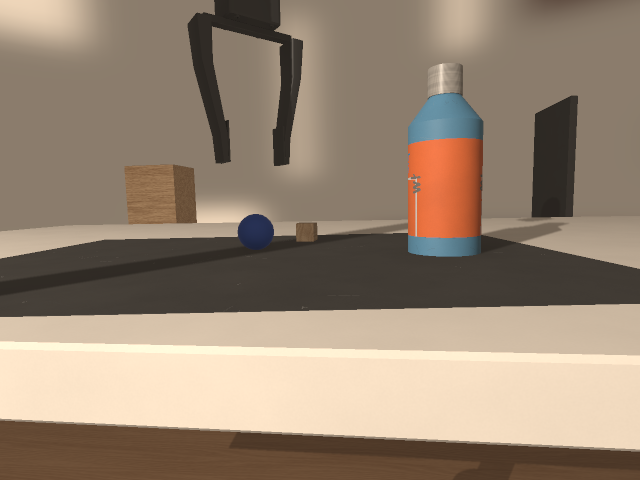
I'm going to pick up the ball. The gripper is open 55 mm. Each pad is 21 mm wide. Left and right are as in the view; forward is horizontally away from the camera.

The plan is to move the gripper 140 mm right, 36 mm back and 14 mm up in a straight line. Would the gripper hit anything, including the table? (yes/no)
yes
